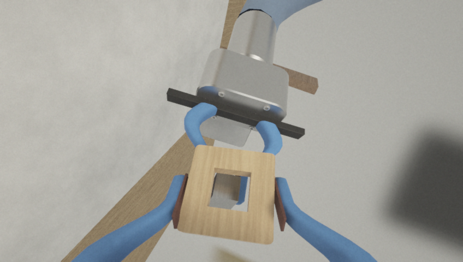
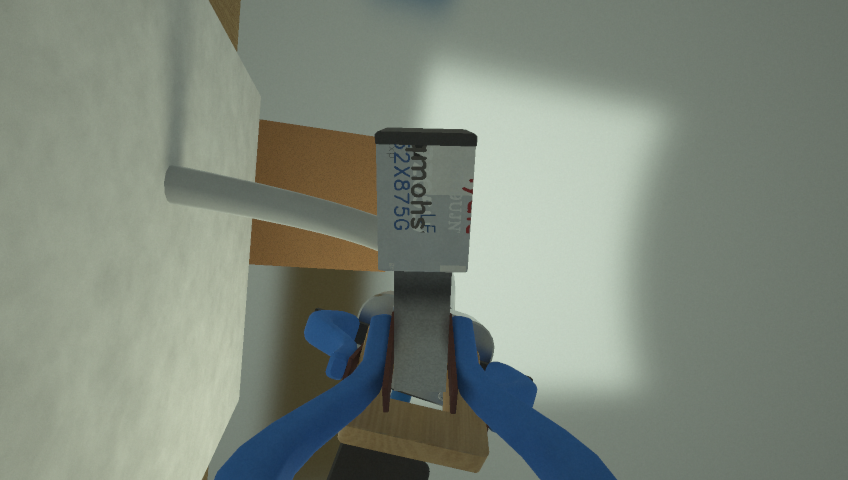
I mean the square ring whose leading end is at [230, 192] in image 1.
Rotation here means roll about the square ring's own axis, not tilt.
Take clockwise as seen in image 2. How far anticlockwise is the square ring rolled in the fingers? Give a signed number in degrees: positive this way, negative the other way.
6.2
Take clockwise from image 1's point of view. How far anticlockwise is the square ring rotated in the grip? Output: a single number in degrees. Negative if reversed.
-6.2
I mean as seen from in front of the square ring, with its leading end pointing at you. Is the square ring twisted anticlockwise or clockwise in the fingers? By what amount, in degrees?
Anticlockwise, 6.2°
